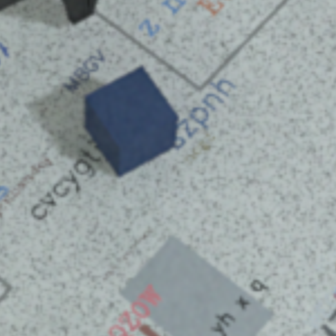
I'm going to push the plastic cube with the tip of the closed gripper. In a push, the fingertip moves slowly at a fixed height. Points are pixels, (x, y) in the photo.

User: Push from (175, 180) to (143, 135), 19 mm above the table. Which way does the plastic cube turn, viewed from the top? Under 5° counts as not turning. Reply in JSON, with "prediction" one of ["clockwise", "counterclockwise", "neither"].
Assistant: {"prediction": "neither"}
